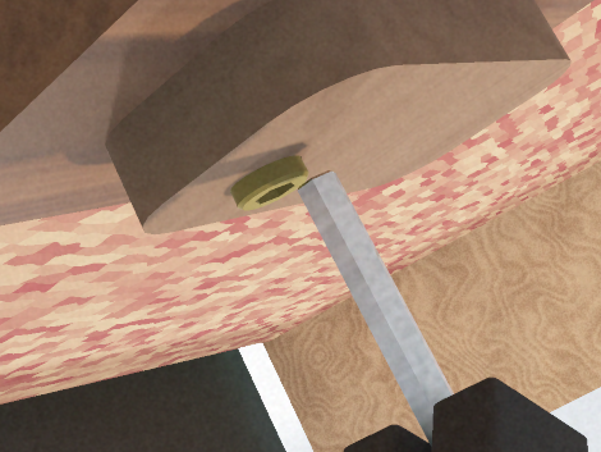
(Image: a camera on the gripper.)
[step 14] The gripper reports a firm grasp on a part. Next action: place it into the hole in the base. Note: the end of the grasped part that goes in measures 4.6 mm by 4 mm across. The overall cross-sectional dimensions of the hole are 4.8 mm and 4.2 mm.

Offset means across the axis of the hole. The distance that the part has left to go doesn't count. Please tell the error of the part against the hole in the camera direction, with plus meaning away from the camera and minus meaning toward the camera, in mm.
-3.1 mm
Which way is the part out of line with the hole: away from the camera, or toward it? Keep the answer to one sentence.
It is out of line toward the camera.
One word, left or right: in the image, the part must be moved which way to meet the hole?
left
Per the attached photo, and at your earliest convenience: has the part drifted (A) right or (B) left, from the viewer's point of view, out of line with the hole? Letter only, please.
A
